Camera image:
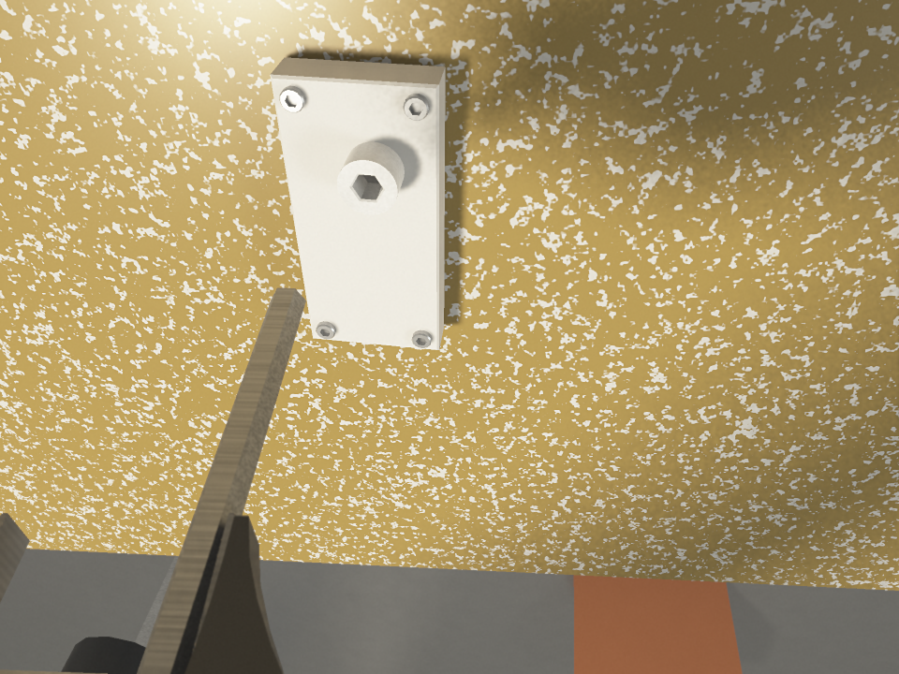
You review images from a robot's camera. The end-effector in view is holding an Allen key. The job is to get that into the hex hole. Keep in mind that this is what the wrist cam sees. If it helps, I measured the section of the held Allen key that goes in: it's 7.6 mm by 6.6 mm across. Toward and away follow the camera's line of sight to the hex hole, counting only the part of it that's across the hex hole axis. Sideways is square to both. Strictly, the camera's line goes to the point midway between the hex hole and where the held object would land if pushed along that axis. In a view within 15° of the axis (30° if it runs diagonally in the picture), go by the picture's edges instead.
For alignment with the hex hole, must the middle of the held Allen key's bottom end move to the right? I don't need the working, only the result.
Yes
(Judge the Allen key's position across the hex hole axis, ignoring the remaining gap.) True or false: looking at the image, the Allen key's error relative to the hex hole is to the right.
False
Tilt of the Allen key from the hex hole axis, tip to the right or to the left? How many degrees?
5° left
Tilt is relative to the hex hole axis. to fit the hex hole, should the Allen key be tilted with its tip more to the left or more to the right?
right
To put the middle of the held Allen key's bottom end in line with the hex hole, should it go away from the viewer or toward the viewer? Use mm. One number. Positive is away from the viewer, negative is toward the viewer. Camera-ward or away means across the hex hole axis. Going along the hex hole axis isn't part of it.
-5.0
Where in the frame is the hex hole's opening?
[367, 188]
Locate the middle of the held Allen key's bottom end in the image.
[289, 298]
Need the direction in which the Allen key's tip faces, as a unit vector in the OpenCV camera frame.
[0.04, -0.67, 0.74]
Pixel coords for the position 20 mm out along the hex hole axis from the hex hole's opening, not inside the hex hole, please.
[349, 230]
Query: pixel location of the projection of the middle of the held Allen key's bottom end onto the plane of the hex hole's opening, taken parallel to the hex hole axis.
[339, 192]
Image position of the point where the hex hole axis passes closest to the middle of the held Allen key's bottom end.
[321, 294]
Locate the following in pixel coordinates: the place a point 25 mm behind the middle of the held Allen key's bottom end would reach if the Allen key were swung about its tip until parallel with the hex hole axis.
[249, 381]
